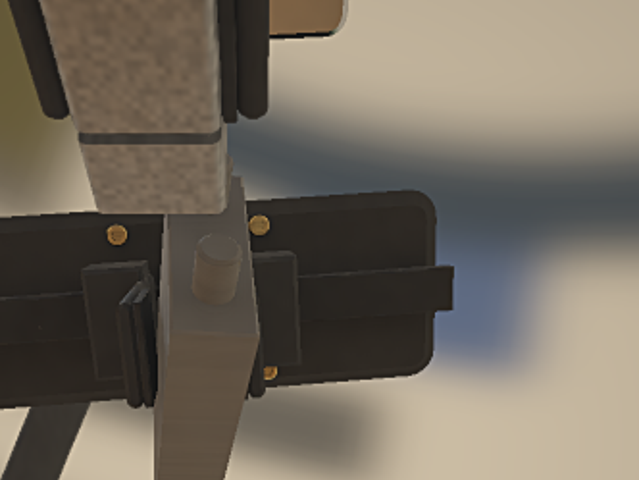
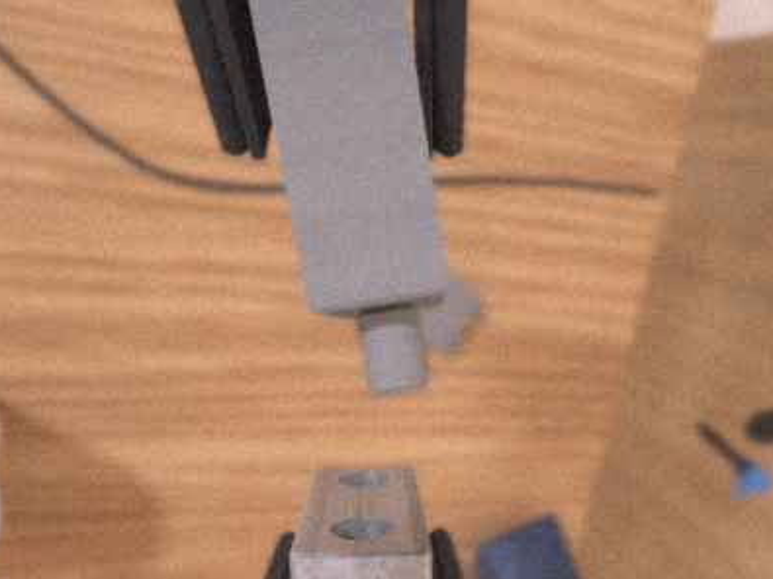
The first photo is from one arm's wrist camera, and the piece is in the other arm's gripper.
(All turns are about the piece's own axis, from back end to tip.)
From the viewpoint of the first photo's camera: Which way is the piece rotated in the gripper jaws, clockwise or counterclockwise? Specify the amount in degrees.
clockwise, 1.1 deg
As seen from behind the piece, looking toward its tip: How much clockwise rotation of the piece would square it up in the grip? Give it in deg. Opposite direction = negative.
+1.1
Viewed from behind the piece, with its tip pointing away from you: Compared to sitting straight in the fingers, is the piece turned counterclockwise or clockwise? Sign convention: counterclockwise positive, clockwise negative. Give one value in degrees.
+1.1
